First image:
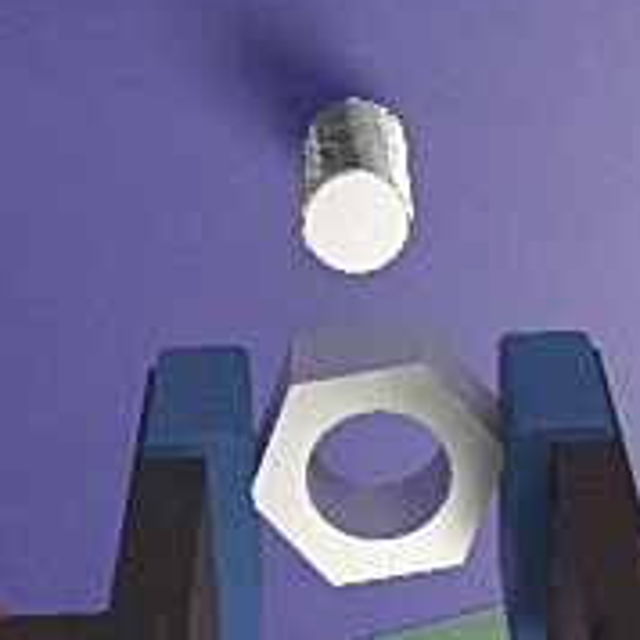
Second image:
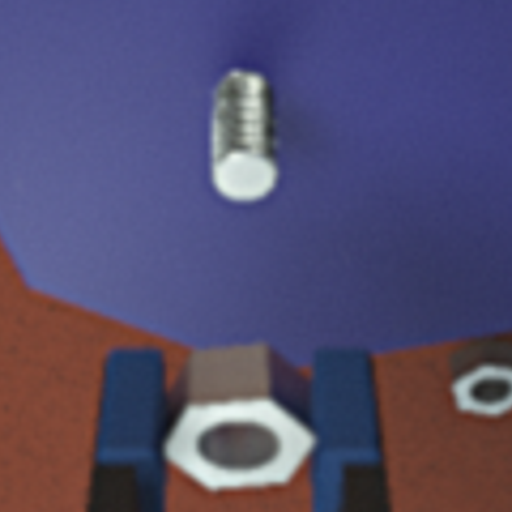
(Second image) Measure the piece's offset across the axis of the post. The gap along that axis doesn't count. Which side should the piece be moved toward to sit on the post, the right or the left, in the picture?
right
